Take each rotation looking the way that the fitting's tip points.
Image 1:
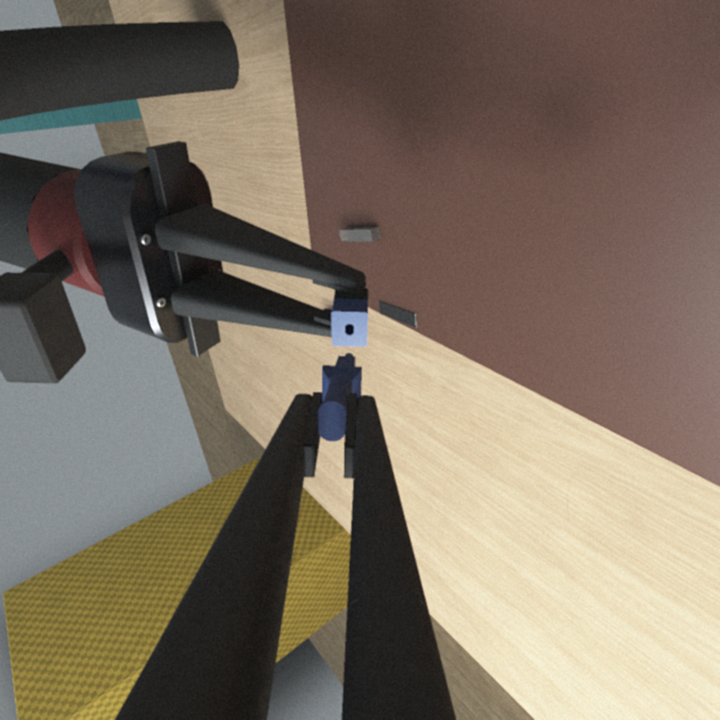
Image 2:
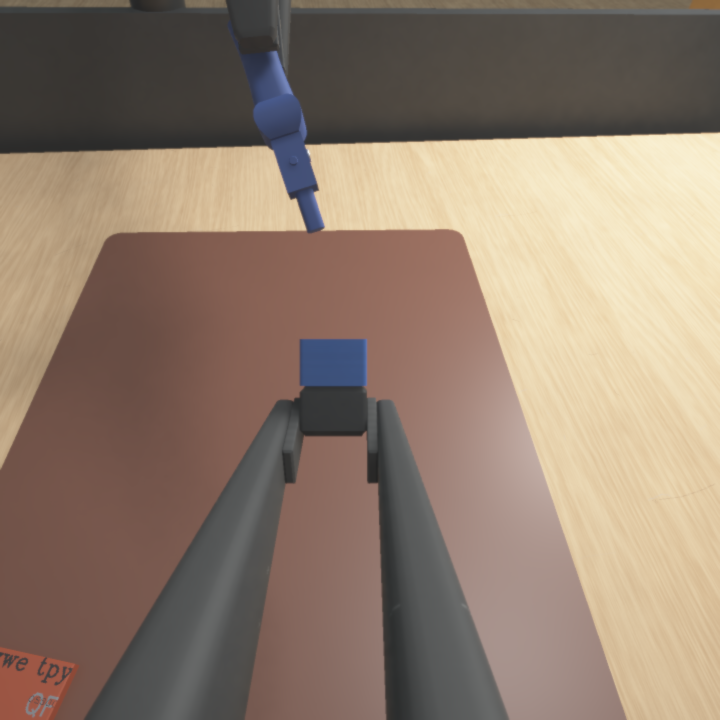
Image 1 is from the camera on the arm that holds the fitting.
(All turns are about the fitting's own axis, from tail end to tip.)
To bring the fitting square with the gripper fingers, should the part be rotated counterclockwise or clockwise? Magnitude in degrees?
0°
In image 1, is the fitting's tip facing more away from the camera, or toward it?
away
